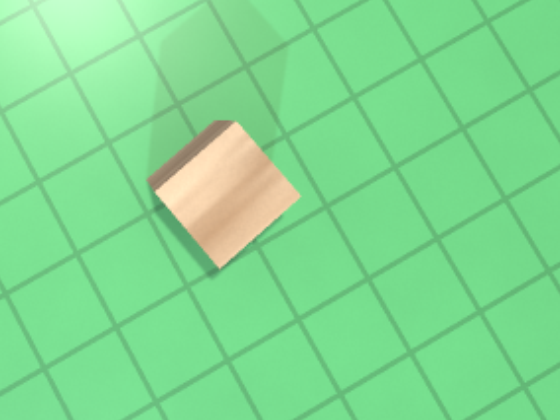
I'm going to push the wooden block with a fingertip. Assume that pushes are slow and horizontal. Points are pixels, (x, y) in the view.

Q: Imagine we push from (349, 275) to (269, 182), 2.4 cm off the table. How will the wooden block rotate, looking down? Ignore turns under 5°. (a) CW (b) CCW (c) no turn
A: b
